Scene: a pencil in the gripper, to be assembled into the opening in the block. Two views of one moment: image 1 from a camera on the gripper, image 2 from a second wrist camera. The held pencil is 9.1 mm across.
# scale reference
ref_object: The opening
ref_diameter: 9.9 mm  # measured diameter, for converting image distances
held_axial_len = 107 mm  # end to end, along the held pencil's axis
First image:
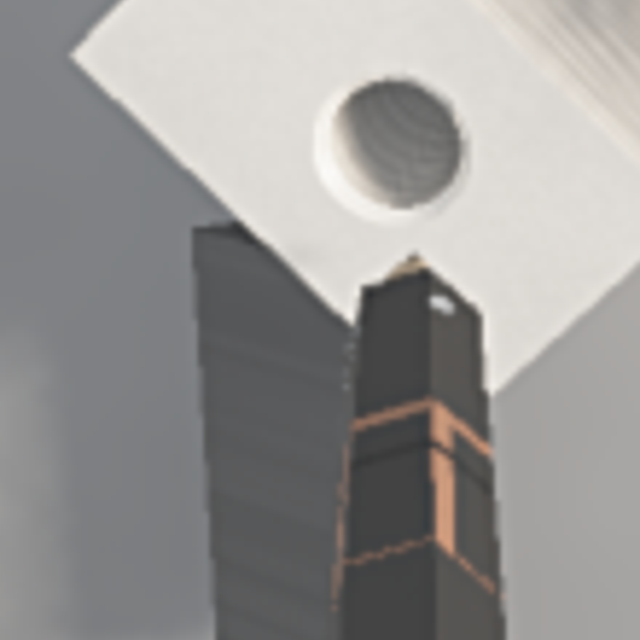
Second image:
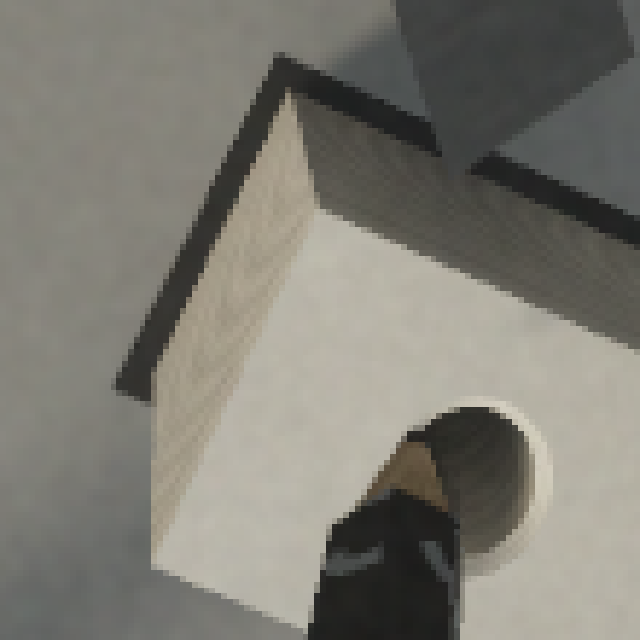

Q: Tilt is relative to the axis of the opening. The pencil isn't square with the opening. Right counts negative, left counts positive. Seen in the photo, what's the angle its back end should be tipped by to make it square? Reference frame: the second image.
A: -13°

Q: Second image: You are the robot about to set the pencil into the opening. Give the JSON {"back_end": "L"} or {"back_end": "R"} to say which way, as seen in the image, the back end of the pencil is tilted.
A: {"back_end": "L"}

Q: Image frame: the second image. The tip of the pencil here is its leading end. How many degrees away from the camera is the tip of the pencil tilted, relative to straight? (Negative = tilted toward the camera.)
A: -4°

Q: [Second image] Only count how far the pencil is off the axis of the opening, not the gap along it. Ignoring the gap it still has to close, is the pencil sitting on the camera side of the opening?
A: Yes

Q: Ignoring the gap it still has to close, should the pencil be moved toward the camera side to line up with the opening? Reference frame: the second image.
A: No

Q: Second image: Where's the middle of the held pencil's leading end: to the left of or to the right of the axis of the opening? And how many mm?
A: Left, 2.4 mm

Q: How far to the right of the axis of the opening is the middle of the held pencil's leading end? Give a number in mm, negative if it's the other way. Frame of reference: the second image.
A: -2.4
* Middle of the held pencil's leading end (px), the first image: (414, 259)
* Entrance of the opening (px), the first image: (392, 149)
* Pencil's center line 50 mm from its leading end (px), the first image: (413, 604)
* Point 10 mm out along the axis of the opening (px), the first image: (356, 200)
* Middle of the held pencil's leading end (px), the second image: (415, 433)
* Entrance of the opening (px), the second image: (469, 487)
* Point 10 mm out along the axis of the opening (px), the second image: (492, 555)
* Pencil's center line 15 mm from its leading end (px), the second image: (394, 573)
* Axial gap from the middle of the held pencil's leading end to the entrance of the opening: 4.1 mm
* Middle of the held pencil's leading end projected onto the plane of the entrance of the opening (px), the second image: (408, 408)
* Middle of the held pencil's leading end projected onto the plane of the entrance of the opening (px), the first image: (427, 237)

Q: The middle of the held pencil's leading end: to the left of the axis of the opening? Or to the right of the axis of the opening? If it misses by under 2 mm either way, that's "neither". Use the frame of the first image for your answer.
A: Right

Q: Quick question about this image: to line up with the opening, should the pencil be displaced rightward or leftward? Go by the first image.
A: It should be displaced leftward.
